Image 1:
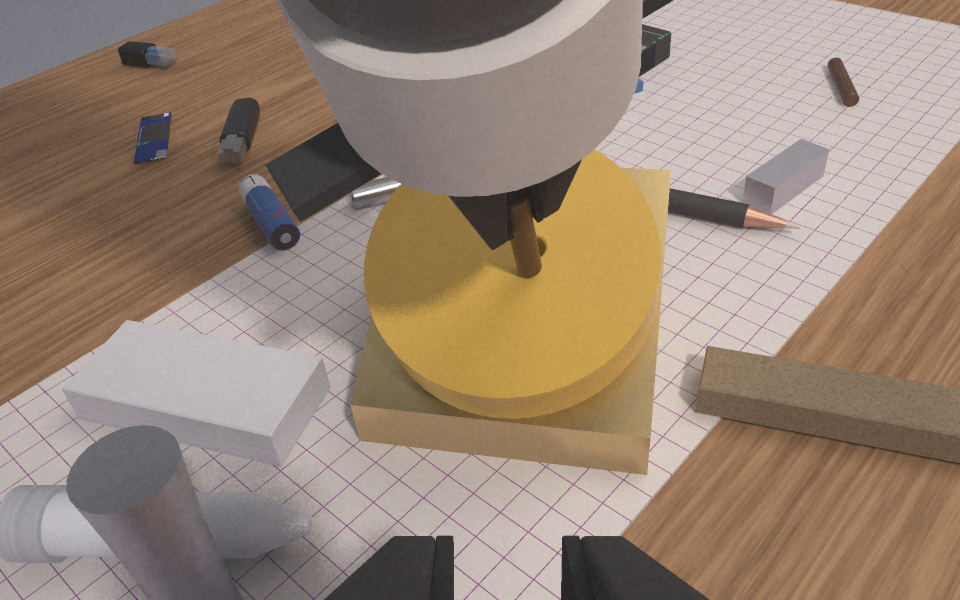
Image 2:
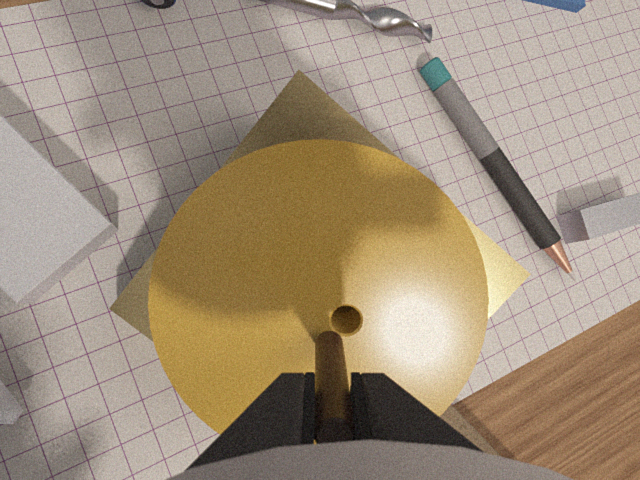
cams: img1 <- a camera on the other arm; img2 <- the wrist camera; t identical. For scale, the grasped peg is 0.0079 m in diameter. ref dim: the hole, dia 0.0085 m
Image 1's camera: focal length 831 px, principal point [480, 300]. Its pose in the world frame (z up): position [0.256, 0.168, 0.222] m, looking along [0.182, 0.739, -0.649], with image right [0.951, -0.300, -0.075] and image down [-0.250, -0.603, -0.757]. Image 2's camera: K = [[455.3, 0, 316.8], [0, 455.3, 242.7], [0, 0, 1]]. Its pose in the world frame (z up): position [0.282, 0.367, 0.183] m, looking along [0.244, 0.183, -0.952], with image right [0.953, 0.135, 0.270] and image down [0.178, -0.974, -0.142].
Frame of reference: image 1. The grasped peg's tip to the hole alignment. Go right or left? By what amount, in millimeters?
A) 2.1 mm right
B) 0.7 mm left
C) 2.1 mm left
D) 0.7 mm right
A
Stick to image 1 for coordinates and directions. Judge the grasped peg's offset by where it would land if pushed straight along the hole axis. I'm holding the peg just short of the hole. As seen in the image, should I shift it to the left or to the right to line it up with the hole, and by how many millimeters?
To the right, 2.1 mm
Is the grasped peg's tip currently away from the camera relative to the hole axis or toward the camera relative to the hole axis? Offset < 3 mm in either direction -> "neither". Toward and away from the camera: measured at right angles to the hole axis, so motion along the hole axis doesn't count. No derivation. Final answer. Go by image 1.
Toward
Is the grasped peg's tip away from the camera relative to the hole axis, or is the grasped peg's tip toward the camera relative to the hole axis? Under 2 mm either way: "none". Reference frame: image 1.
Toward
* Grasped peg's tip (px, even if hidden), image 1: [529, 266]
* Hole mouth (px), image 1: [532, 247]
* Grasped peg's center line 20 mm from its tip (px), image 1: [522, 236]
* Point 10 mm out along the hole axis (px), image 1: [529, 232]
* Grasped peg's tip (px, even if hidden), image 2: [329, 343]
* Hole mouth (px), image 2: [346, 320]
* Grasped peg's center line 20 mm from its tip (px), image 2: [331, 376]
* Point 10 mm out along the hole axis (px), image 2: [348, 334]
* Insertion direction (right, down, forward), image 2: [0.00, -0.19, 0.98]
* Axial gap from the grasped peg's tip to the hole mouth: 1.5 mm
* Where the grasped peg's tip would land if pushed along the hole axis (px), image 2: [329, 340]
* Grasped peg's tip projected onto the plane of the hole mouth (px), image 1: [530, 268]
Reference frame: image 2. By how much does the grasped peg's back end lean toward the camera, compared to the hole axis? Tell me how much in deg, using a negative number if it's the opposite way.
0
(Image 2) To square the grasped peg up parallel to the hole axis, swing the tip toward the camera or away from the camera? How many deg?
0°
